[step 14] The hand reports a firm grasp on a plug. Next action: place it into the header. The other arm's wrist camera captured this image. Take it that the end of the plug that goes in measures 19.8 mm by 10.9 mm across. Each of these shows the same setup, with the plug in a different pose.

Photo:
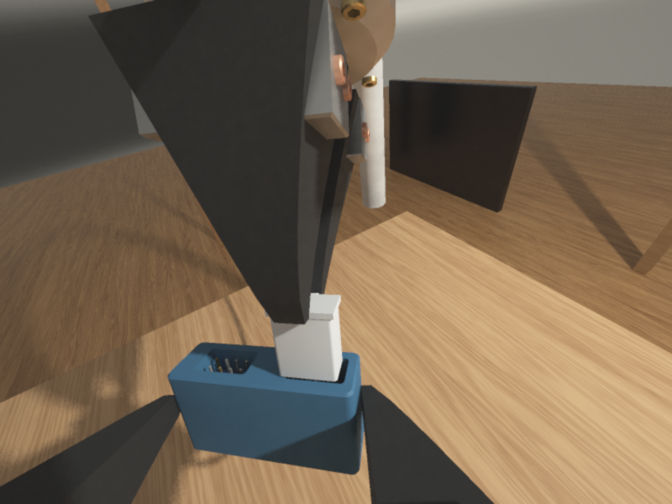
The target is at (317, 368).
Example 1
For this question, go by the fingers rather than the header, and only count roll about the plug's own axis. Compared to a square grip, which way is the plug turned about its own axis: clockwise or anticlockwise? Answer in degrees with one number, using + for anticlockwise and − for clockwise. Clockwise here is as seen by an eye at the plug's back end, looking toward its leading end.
0
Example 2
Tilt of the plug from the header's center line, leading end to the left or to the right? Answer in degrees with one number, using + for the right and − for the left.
0
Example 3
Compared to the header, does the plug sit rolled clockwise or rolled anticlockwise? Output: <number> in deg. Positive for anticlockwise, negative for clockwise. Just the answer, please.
0
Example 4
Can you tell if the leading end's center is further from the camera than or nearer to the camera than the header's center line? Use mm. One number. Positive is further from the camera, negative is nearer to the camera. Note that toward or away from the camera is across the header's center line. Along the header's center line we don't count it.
0.6

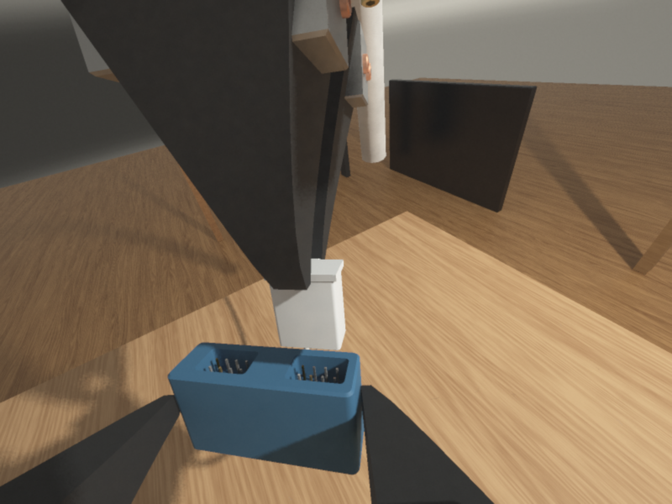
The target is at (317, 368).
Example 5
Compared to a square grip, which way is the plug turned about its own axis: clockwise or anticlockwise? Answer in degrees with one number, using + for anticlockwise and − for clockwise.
0
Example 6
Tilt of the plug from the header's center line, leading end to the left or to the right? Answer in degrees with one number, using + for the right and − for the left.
0
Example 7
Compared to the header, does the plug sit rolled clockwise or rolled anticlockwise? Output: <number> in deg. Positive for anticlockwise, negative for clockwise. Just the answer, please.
0
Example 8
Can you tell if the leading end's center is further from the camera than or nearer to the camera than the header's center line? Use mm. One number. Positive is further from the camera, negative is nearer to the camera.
0.0

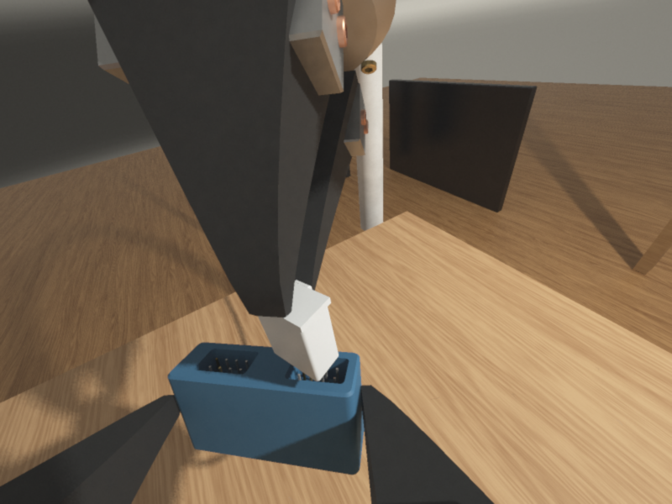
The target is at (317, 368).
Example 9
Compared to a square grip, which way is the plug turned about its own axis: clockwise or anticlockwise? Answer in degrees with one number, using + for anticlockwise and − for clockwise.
-28
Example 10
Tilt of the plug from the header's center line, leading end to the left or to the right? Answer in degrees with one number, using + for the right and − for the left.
6
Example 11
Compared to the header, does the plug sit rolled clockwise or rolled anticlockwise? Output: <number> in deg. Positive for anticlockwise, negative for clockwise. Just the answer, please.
-27
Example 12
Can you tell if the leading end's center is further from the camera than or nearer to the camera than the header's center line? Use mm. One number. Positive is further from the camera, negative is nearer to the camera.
-2.3

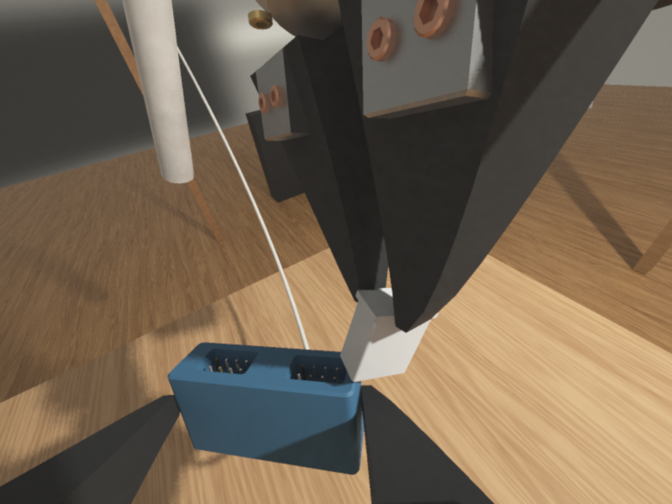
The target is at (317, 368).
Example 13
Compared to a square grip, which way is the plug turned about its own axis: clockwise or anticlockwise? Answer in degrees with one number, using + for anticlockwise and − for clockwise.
-11
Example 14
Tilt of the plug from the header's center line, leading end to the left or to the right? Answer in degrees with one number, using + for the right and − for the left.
-18
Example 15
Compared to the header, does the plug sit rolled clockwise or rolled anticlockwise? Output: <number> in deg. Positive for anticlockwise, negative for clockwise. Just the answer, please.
33
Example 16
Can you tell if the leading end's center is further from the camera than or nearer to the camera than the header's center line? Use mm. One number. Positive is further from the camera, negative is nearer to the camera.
-4.1

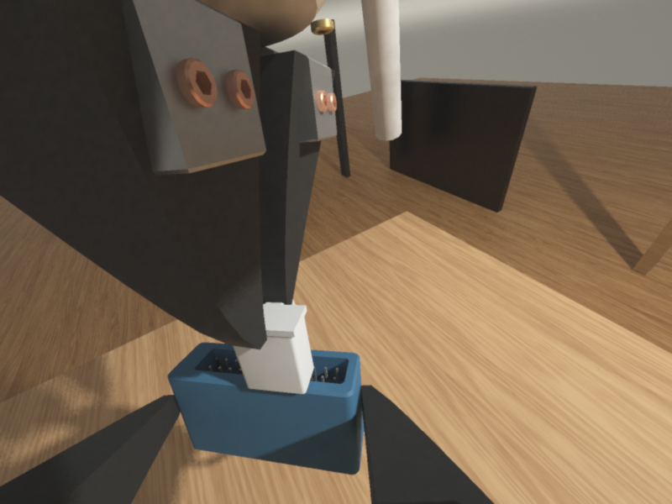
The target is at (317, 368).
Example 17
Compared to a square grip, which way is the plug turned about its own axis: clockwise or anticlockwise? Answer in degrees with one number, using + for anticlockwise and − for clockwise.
5
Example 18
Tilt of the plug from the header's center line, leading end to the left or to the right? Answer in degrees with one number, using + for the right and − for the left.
3
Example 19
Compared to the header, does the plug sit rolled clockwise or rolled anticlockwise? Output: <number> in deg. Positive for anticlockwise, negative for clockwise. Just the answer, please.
0
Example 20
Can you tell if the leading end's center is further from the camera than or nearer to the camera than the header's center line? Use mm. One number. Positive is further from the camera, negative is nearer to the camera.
-1.0

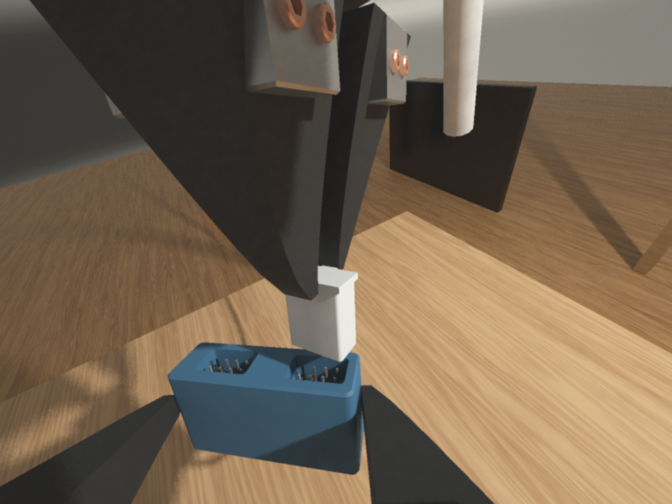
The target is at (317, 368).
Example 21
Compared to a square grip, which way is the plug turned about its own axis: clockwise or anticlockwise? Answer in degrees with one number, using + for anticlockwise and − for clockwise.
-2
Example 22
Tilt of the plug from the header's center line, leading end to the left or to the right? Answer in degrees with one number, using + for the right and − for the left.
-2
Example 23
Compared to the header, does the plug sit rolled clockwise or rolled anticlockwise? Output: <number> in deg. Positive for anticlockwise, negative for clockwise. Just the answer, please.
-19
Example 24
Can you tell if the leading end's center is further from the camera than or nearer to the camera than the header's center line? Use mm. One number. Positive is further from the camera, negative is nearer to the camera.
0.5

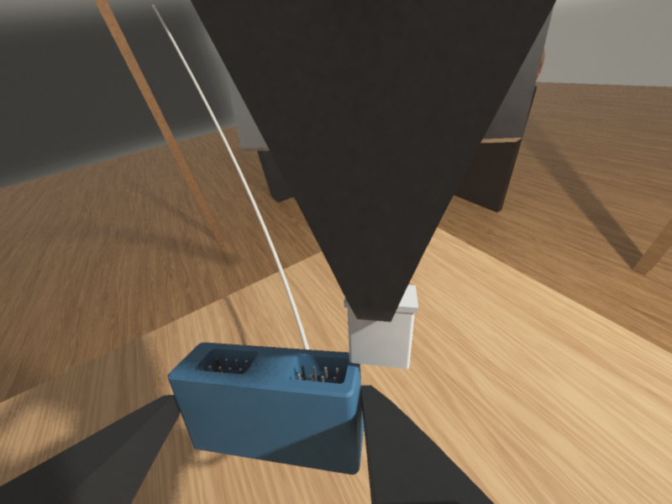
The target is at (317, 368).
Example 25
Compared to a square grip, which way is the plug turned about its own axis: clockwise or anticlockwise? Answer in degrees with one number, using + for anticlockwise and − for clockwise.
0
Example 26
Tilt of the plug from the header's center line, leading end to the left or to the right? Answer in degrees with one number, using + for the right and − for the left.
-1
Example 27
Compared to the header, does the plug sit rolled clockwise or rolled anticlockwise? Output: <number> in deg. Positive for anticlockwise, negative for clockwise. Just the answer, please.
0
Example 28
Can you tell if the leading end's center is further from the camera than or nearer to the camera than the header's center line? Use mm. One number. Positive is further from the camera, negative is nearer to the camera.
2.3

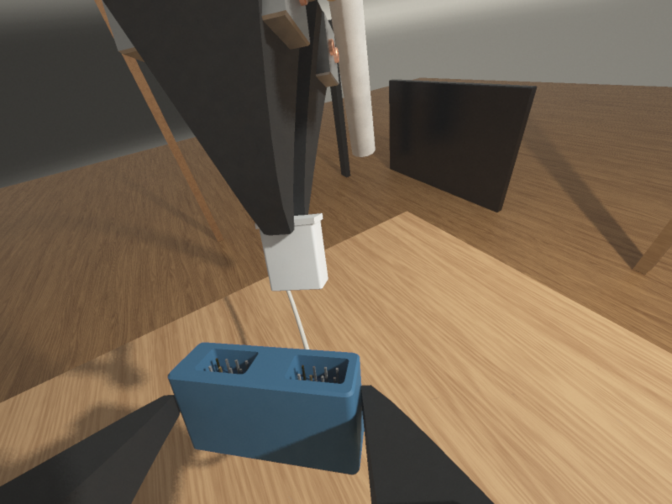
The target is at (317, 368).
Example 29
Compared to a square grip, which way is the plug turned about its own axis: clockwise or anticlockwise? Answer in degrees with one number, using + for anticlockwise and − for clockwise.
0
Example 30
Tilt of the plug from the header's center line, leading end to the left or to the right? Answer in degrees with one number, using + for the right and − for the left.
1
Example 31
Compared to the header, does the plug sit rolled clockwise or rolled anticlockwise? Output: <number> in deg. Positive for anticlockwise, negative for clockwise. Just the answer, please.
1
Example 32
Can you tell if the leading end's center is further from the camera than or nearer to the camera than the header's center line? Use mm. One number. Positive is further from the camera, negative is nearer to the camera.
19.1
